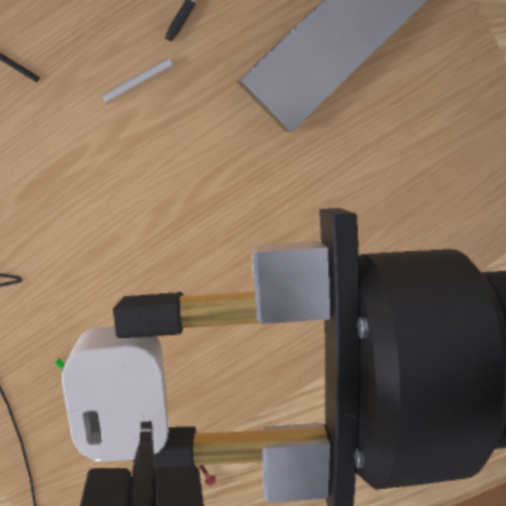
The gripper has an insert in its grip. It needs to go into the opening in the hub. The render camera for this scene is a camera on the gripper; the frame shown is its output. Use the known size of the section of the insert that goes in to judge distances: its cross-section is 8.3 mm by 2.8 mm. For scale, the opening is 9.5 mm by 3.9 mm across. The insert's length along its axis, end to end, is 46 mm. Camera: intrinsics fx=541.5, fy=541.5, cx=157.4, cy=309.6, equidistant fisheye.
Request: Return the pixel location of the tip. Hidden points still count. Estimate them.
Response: (147, 436)
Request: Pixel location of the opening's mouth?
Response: (92, 428)
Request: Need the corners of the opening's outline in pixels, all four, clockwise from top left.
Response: (82, 411), (97, 410), (103, 444), (87, 445)
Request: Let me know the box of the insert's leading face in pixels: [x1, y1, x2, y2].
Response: [140, 421, 153, 450]
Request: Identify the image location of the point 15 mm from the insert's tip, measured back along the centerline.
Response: (145, 467)
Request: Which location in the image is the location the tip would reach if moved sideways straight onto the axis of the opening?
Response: (89, 442)
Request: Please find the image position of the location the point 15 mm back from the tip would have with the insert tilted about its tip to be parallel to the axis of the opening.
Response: (145, 467)
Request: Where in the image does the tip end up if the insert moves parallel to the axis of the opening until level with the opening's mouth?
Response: (147, 422)
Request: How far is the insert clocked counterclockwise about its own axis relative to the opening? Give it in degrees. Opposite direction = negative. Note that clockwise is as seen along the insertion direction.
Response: -4
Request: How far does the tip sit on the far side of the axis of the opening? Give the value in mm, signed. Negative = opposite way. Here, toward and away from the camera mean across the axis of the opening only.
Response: -4.1
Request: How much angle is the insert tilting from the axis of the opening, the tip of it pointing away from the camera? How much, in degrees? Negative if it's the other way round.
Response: 0
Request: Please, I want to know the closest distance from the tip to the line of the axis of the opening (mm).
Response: 14.1
